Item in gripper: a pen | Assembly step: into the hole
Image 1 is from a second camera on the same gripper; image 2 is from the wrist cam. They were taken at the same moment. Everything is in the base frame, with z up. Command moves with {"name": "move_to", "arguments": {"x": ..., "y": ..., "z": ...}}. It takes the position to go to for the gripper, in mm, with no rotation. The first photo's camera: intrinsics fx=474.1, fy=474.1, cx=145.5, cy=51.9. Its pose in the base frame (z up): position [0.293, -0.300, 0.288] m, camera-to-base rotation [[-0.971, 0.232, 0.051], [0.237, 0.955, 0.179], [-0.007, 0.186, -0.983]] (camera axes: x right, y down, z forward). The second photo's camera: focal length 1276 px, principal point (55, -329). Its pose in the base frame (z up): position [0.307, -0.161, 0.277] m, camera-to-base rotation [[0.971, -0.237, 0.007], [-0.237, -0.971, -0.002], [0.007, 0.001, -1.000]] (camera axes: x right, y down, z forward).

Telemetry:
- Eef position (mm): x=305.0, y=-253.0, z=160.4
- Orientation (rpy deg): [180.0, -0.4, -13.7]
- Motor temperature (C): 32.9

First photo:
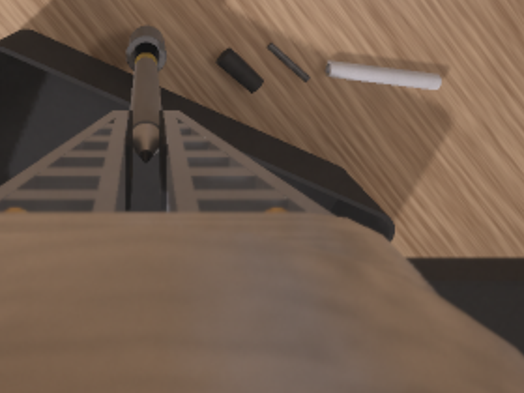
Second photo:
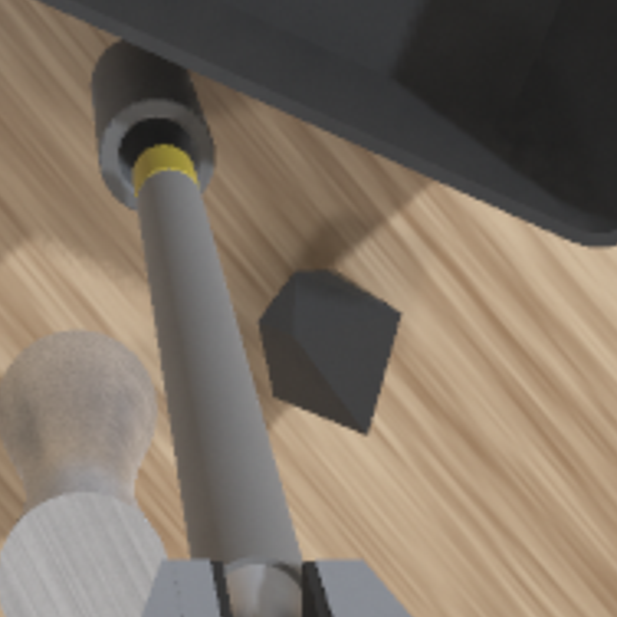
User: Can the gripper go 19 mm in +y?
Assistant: {"name": "move_to", "arguments": {"x": 305.0, "y": -234.0, "z": 160.4}}
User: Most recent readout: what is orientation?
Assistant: [180.0, -0.4, -13.7]
